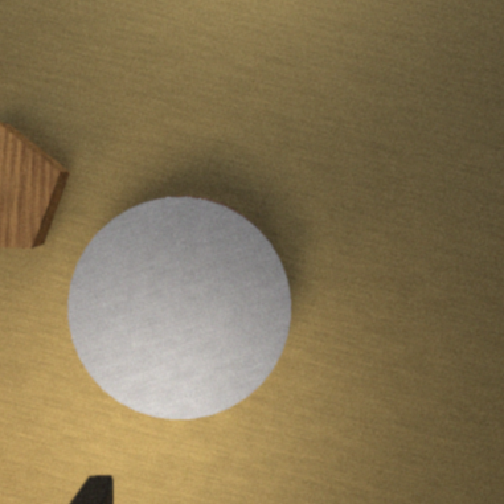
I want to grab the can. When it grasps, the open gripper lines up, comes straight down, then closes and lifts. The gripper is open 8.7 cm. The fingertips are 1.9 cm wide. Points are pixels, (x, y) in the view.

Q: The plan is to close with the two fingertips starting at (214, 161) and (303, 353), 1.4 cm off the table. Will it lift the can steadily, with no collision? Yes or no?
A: No
